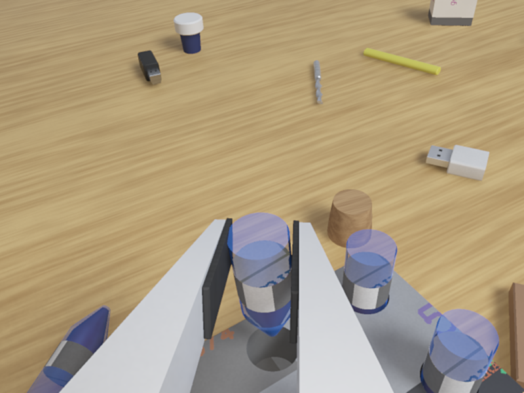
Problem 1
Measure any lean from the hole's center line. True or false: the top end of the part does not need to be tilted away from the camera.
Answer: False
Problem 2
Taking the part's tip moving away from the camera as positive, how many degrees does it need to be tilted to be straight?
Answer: -2°
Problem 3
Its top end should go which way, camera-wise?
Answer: Away from the camera.
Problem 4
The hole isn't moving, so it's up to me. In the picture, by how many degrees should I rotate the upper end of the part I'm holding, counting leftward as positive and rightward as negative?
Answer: -3°
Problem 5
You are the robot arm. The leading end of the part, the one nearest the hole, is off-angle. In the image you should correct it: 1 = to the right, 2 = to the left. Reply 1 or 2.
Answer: 2
